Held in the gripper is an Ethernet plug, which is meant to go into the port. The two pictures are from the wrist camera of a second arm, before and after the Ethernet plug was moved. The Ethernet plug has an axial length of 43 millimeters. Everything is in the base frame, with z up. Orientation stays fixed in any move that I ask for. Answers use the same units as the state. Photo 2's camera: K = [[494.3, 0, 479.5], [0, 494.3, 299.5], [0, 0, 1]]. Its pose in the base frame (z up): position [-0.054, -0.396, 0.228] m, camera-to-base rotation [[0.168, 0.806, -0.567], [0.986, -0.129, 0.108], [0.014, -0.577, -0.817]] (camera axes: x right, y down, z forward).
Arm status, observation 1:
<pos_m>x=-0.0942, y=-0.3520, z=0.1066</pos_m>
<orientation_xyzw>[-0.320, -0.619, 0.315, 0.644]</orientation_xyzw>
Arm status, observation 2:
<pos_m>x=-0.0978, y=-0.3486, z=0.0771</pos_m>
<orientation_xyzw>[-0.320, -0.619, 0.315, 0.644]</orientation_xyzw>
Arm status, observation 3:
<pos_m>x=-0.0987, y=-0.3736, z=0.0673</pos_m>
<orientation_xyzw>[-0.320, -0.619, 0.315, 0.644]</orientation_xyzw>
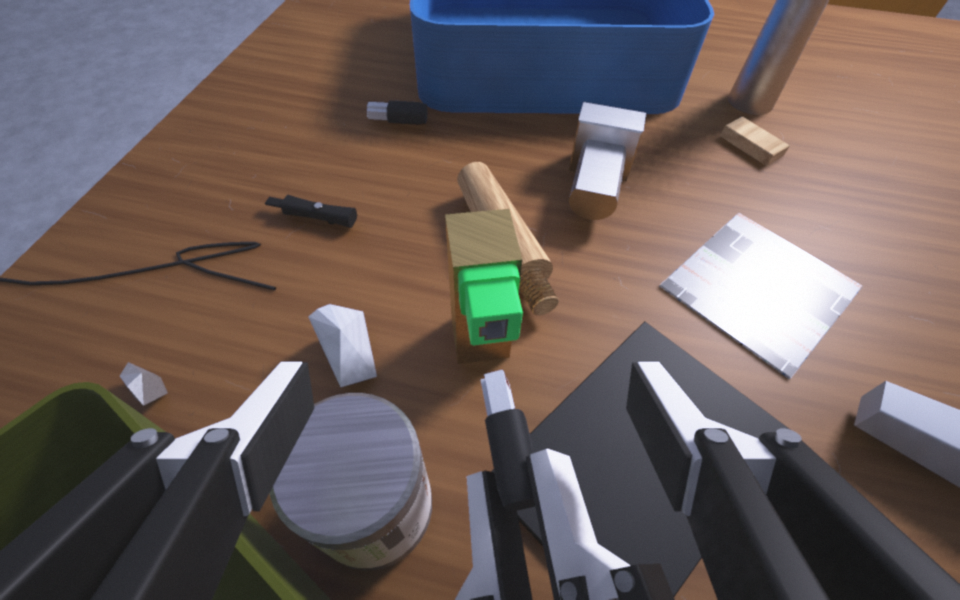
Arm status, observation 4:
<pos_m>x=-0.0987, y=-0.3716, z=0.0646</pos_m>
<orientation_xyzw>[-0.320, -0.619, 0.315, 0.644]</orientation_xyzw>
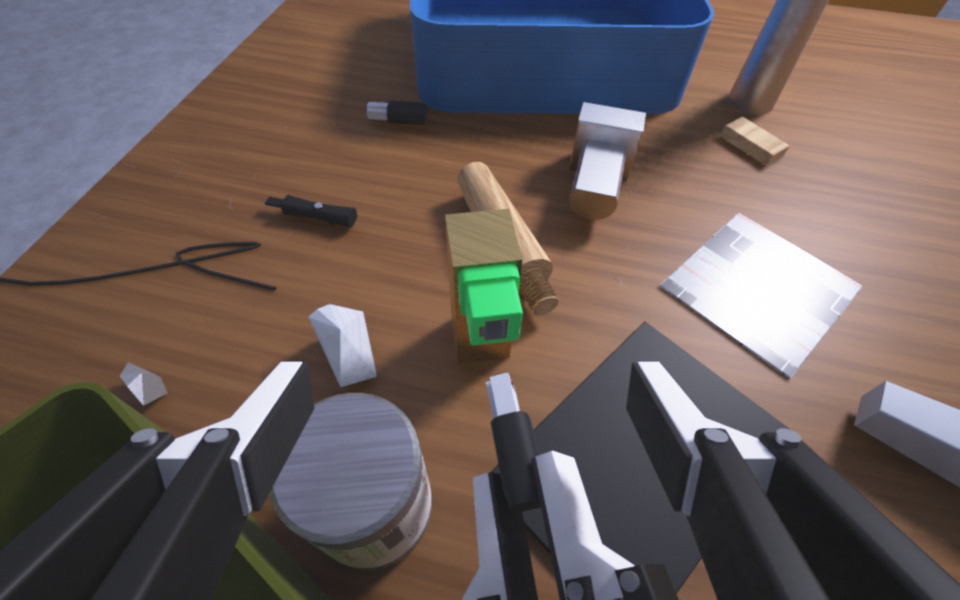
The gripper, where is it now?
x=-0.0987, y=-0.3716, z=0.0646

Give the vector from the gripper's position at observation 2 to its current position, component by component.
x=-0.0009, y=-0.0230, z=-0.0125
